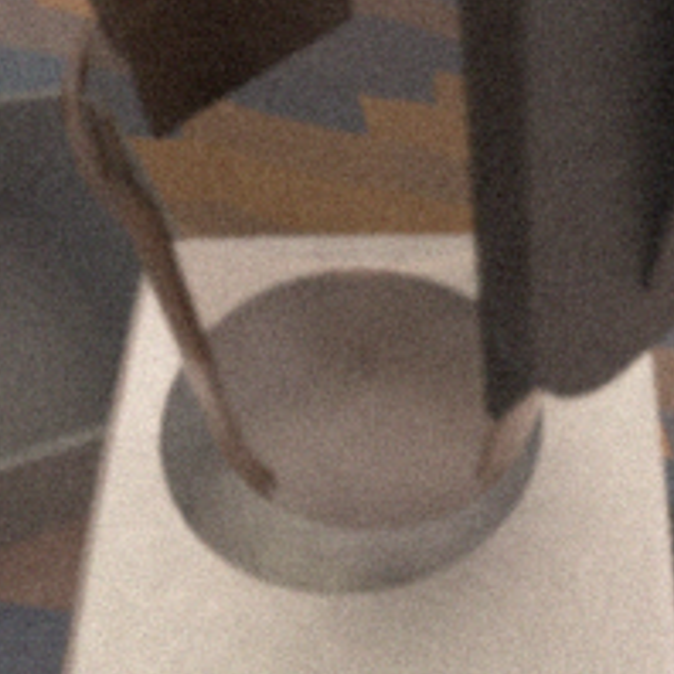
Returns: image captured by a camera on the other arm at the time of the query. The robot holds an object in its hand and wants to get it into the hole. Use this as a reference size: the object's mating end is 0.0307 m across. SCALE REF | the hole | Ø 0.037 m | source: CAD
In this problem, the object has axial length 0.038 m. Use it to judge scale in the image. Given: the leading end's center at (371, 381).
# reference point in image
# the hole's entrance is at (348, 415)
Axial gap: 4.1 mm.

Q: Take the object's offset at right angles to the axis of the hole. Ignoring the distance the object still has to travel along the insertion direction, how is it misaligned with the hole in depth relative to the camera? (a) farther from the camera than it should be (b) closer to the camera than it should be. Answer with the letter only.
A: a
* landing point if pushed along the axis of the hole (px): (374, 405)
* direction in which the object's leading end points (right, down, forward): [-0.07, 0.54, 0.84]
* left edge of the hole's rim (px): (158, 447)
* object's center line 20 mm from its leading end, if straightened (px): (350, 233)
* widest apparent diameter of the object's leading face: 331 px
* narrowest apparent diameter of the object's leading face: 273 px
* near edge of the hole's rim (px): (376, 592)
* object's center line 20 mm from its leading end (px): (369, 233)
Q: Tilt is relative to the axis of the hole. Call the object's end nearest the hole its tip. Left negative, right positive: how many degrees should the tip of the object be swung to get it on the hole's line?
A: 4°
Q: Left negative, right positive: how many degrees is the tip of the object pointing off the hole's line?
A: -4°
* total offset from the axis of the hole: 2.7 mm
